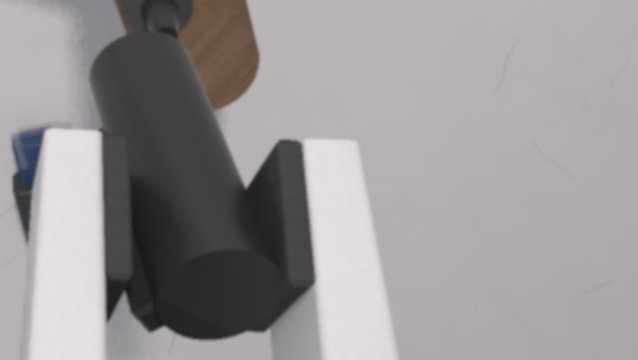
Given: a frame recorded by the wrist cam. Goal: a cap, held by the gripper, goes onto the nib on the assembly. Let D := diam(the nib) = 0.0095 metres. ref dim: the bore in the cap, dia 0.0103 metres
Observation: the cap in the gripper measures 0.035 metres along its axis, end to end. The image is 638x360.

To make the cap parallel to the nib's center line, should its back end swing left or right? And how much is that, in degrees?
Left, 4°
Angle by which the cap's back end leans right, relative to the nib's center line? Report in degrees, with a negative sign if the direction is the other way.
4
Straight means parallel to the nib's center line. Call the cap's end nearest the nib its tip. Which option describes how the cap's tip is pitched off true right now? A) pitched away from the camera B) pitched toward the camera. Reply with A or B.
B
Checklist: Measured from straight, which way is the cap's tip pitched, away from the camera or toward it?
The tip is pitched 8° toward the camera.
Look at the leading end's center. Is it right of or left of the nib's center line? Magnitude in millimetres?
Left, 4 mm
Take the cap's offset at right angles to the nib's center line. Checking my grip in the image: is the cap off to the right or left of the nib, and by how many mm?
Left, 4 mm
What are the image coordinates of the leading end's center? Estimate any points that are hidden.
[140, 71]
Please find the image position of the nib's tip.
[166, 36]
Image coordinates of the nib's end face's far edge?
[168, 46]
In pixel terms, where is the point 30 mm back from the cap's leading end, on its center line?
[205, 256]
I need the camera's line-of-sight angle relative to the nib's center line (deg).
30°
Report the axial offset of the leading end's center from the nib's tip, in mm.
9 mm
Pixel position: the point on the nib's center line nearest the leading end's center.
[176, 72]
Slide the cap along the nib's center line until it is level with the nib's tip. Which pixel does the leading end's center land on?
[132, 36]
